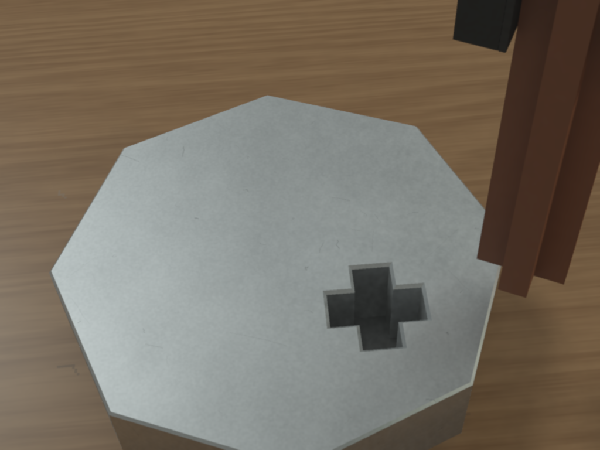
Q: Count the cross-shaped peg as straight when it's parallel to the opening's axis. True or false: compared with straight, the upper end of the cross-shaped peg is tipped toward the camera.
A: False

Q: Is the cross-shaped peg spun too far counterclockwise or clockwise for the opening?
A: Clockwise

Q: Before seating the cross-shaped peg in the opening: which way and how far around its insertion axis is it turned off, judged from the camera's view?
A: clockwise 28°

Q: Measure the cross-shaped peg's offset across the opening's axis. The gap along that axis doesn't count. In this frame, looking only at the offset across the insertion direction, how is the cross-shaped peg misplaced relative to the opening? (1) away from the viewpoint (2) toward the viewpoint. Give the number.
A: 1

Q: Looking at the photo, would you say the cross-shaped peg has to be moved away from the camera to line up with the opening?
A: No

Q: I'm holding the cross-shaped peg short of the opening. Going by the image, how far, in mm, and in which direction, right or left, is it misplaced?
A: 33 mm, right

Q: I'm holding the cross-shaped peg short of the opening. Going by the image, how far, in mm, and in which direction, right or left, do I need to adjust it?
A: 33 mm, left

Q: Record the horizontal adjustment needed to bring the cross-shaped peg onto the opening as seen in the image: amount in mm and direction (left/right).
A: 33 mm left
